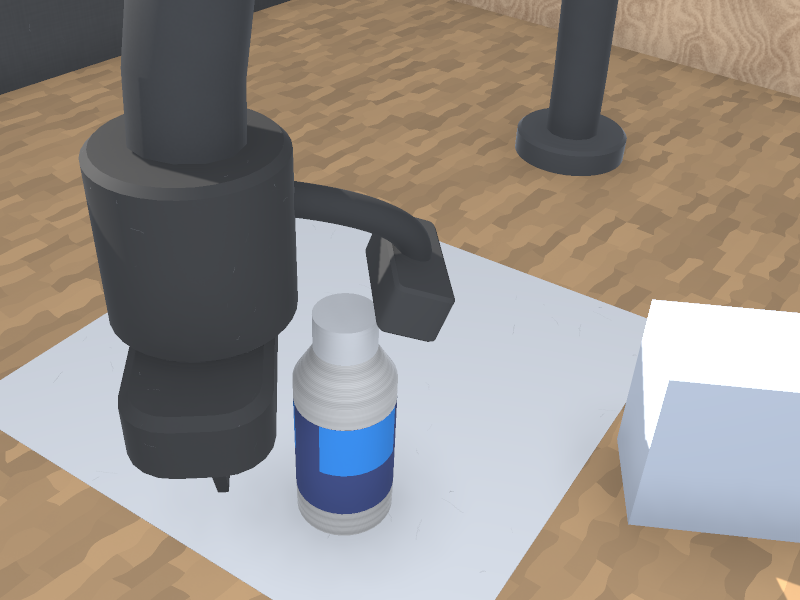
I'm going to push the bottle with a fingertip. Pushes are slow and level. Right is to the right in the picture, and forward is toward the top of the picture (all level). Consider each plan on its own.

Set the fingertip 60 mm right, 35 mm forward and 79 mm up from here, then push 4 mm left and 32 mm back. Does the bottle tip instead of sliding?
Yes

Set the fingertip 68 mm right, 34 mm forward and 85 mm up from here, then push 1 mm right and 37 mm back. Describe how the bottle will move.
It starts to tip over.

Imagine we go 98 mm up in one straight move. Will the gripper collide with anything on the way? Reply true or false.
false

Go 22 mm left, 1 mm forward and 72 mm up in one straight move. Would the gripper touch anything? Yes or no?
No
